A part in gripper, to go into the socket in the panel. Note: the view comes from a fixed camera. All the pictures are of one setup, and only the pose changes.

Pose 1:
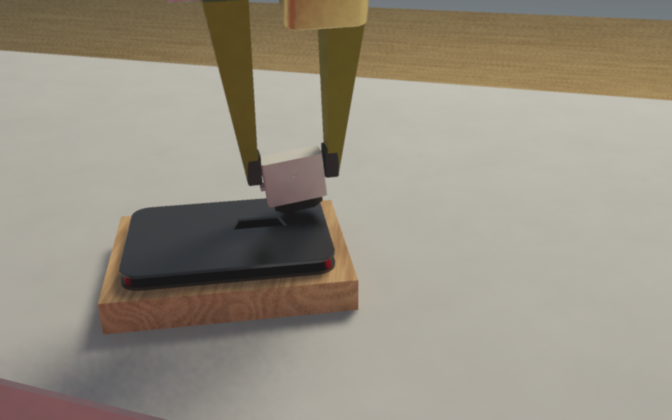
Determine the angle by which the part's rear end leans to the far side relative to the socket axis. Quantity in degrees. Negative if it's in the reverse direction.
-5

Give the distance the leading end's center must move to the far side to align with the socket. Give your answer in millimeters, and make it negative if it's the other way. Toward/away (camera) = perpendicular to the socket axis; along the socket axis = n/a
-14.3
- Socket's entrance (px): [258, 222]
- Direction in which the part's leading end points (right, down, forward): [0.11, 0.86, 0.51]

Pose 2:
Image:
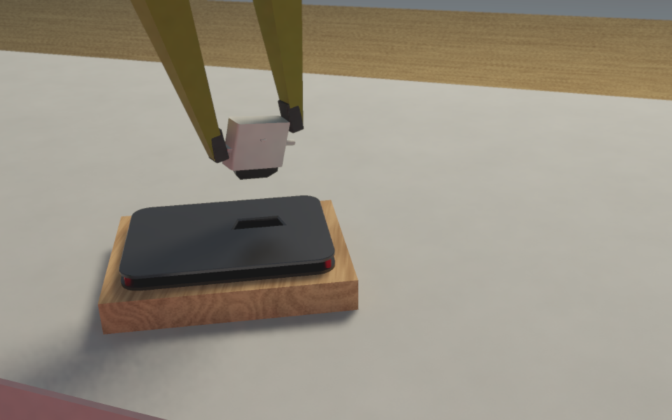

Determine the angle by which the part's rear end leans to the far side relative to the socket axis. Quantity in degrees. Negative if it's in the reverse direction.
0

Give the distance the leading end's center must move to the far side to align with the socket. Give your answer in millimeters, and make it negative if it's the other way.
-14.4
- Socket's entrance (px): [258, 222]
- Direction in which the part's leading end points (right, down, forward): [-0.19, 0.90, 0.38]

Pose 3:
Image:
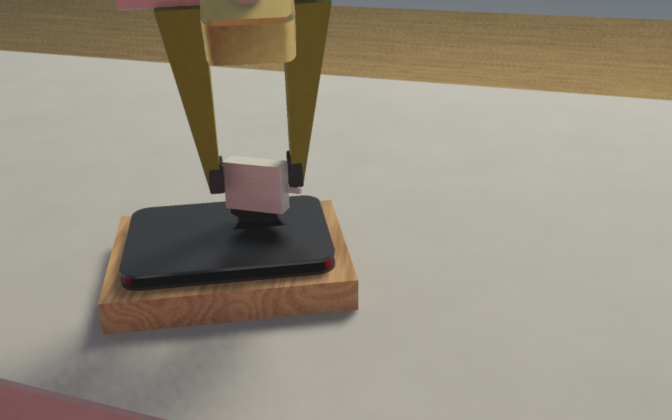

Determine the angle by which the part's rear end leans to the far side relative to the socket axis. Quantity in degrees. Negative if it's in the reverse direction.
+3

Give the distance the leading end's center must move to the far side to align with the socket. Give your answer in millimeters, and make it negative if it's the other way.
+2.4
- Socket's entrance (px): [258, 222]
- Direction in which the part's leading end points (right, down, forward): [0.01, 0.93, 0.37]

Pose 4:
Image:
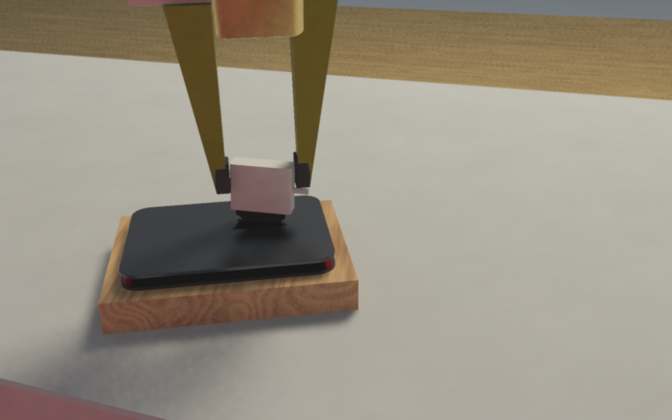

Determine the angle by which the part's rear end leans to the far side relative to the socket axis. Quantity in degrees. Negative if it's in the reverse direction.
+1

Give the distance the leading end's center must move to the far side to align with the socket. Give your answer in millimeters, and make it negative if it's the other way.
-0.1
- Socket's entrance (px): [258, 222]
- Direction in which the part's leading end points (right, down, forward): [-0.04, 0.91, 0.40]

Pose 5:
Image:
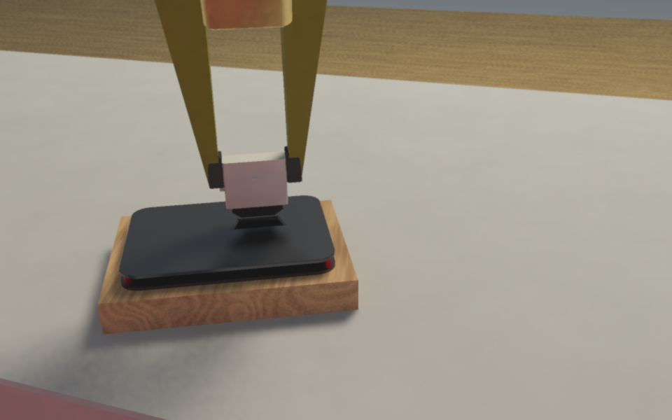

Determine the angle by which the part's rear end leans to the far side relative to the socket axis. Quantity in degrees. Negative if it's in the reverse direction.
0

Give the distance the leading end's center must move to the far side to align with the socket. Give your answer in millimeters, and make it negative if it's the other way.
0.0
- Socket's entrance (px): [258, 222]
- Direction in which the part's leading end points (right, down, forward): [0.02, 0.91, 0.42]

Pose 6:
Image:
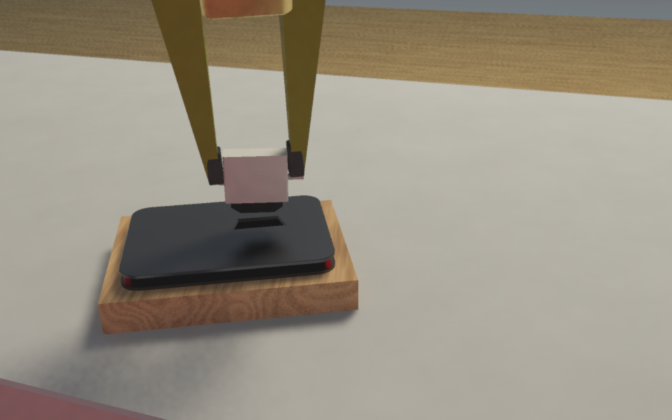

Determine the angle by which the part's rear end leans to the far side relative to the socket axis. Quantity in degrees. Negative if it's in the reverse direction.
0

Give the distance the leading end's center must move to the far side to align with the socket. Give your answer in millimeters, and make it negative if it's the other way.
+6.4
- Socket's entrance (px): [258, 222]
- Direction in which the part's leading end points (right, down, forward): [0.00, 0.91, 0.42]

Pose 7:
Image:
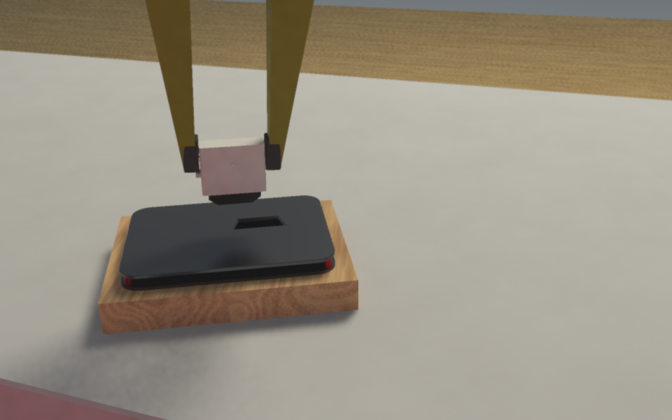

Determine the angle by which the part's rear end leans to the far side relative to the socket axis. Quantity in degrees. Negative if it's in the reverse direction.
0

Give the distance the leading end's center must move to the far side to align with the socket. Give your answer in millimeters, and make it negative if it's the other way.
+8.0
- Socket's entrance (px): [258, 222]
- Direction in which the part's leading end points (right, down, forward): [0.00, 0.91, 0.42]

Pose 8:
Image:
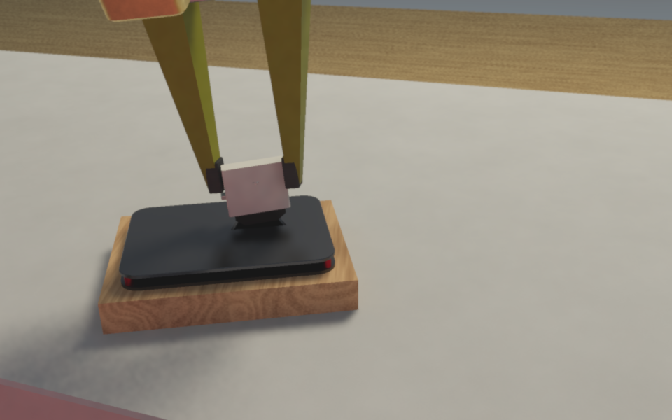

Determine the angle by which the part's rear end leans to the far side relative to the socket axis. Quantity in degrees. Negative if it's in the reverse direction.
+5

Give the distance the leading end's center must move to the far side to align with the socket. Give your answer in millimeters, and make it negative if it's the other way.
+1.6
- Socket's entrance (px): [258, 222]
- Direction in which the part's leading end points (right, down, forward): [0.11, 0.93, 0.35]
